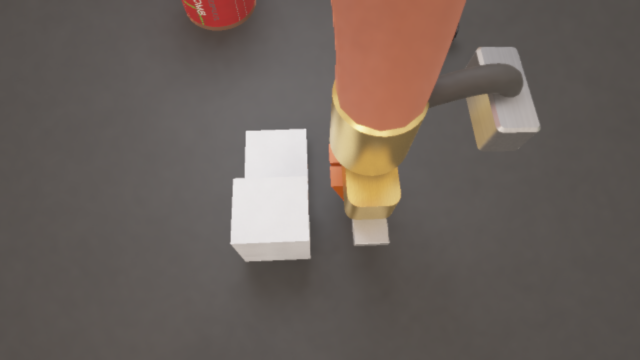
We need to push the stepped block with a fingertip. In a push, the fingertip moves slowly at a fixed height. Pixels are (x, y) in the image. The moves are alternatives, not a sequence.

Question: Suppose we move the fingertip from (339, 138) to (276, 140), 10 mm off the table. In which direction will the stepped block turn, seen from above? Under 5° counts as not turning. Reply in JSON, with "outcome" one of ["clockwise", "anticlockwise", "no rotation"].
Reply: {"outcome": "anticlockwise"}

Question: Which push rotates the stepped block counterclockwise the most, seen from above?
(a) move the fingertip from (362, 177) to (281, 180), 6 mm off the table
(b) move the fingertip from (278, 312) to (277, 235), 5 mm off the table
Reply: (a)

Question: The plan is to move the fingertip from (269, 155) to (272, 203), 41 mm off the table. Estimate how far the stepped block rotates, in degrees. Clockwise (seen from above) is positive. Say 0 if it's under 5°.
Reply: 0

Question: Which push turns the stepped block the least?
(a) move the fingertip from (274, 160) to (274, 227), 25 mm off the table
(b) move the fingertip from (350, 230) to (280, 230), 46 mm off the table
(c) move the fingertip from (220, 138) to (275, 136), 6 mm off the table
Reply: (a)

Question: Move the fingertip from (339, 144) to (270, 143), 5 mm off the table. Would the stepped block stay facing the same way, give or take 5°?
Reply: No
